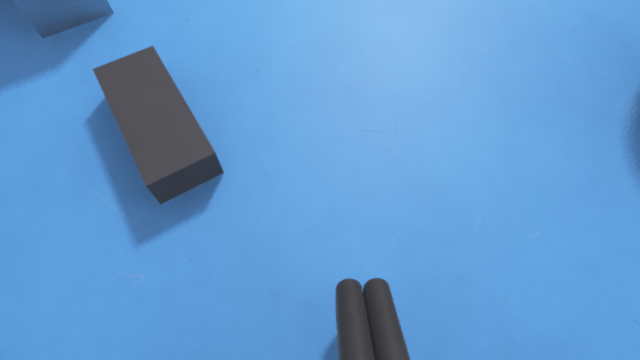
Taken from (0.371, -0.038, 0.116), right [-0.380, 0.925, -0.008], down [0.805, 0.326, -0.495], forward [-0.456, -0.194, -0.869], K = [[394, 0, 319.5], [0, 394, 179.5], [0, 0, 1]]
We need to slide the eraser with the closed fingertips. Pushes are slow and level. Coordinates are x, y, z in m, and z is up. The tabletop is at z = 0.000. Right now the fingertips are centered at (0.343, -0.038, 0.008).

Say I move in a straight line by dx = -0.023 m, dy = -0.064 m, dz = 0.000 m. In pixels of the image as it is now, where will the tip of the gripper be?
(202, 156)

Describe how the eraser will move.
It slides along with almost no turn.

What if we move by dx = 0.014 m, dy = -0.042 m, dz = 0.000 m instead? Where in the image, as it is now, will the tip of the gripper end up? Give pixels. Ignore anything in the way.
(200, 284)
